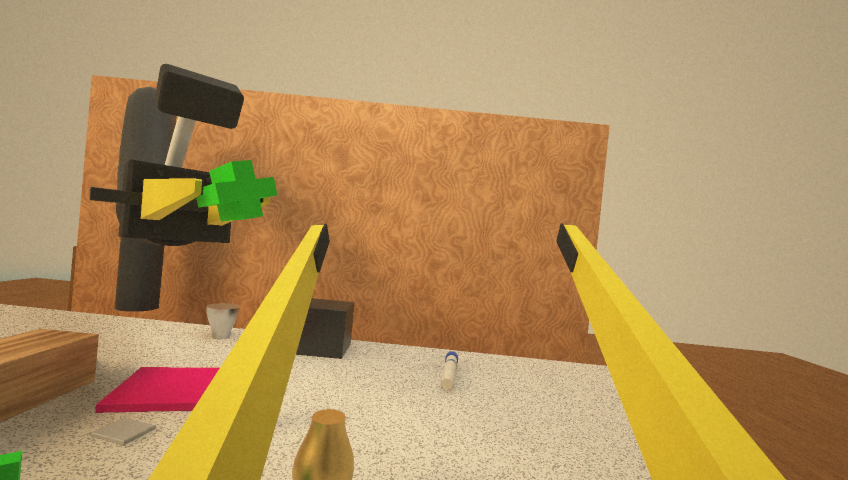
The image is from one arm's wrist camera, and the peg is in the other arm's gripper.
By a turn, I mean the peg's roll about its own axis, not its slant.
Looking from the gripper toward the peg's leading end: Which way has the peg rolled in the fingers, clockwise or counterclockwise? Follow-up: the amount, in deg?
clockwise, 16°

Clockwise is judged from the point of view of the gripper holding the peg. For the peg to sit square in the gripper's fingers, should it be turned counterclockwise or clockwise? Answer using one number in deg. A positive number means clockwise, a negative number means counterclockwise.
-16

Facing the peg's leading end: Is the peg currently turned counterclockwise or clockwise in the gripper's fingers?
counterclockwise

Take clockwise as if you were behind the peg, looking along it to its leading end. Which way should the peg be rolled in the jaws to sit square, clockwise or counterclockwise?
counterclockwise
